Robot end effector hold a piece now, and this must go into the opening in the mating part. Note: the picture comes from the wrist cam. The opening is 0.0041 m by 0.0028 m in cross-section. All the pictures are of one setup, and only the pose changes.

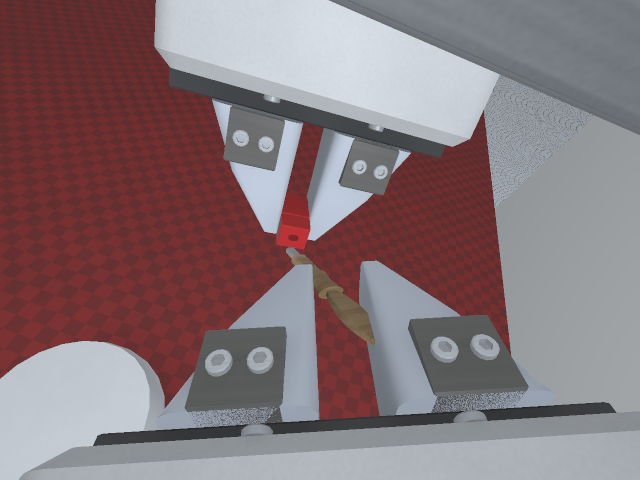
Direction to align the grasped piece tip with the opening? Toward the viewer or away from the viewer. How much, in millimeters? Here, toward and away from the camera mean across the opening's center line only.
toward, 2 mm
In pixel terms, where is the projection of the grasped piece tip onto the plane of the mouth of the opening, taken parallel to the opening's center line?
[289, 242]

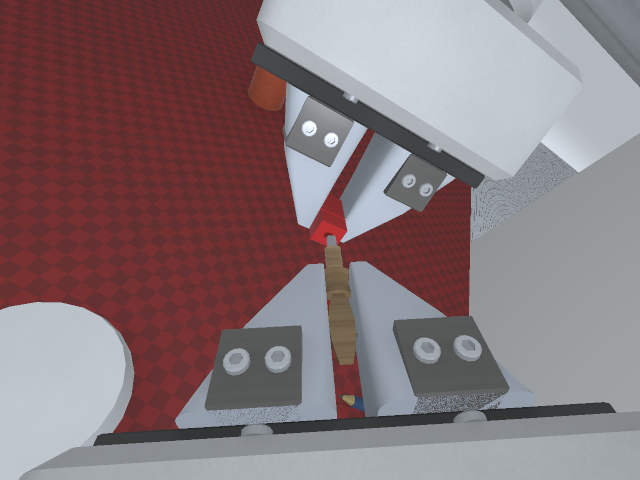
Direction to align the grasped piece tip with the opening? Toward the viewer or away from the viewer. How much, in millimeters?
away, 1 mm
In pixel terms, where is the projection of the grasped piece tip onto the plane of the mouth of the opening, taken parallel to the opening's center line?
[330, 233]

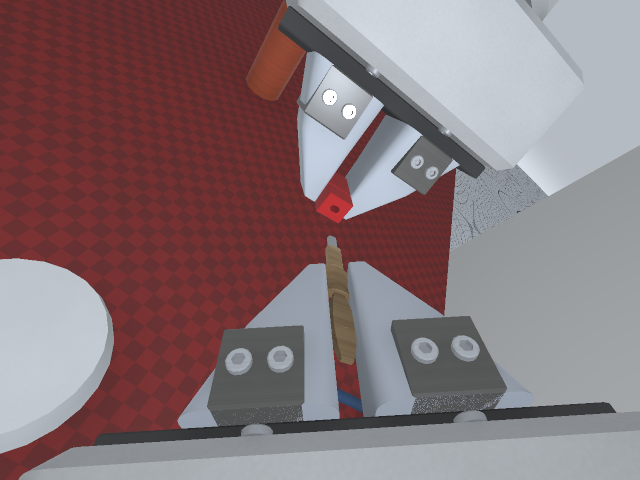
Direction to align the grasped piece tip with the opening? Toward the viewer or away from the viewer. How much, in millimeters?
toward, 6 mm
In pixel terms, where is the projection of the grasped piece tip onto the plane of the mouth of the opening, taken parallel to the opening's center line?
[329, 222]

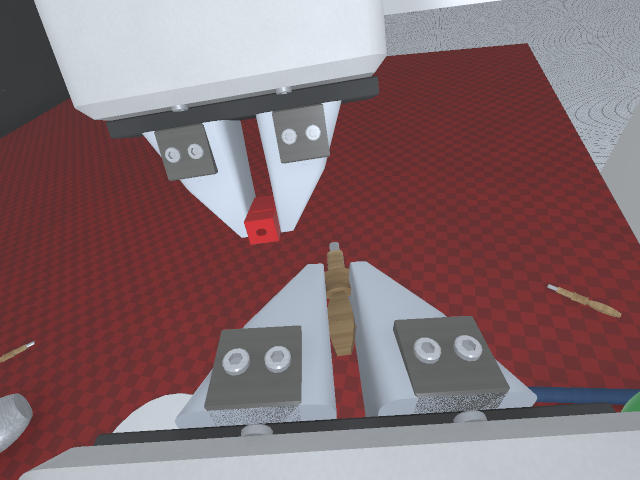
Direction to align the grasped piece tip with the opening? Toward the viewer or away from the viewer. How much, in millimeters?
toward, 2 mm
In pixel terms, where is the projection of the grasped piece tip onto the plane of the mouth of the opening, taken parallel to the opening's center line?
[334, 244]

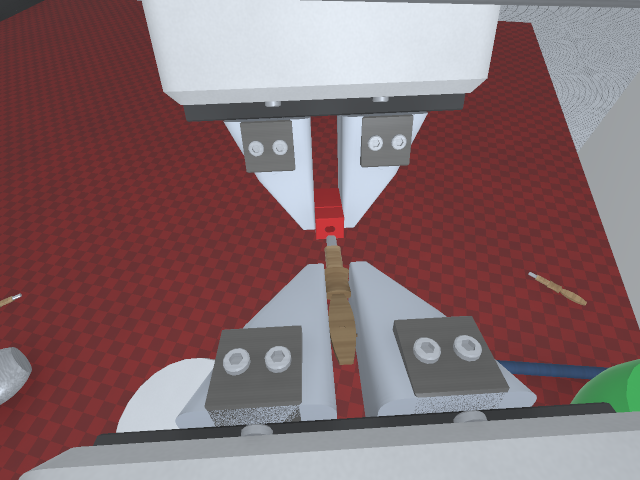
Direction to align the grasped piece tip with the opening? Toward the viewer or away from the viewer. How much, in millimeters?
0 mm
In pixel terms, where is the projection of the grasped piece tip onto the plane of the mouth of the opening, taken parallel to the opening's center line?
[330, 229]

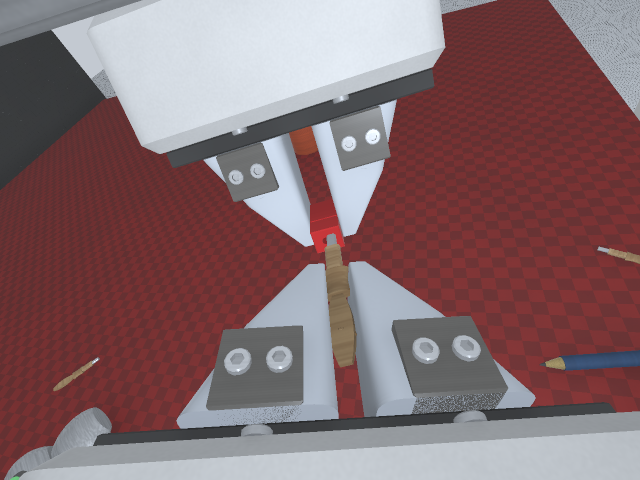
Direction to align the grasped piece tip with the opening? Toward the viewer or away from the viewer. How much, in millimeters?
away, 2 mm
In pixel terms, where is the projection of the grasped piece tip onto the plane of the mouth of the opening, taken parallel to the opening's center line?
[331, 236]

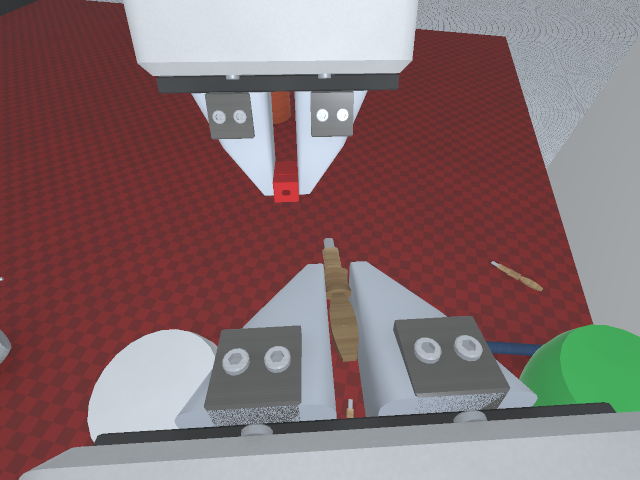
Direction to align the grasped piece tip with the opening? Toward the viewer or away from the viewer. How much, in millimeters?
toward, 5 mm
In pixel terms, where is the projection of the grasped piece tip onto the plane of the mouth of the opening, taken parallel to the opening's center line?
[322, 200]

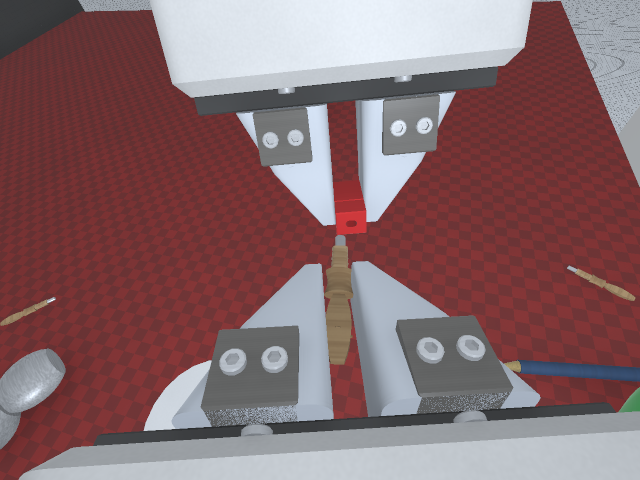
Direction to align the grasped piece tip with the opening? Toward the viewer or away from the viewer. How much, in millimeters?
toward, 5 mm
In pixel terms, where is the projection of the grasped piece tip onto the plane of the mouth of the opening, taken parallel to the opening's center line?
[340, 237]
